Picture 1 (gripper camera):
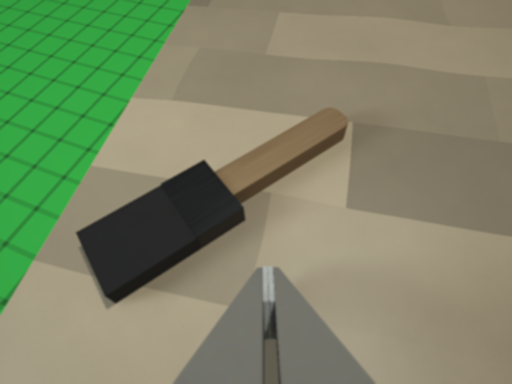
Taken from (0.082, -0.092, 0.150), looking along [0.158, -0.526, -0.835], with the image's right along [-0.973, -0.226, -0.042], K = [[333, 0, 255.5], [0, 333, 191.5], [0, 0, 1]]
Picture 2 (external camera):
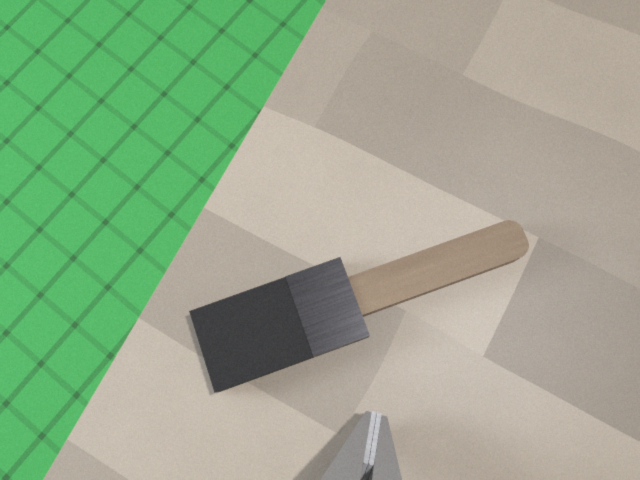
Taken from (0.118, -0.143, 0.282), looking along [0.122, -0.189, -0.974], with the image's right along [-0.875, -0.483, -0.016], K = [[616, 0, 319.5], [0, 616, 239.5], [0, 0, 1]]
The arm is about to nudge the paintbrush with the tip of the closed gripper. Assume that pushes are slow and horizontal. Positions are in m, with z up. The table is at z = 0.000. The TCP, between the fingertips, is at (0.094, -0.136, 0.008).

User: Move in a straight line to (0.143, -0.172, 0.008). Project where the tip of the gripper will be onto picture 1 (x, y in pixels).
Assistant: (188, 195)

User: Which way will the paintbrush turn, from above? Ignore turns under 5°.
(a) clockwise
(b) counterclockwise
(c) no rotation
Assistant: a
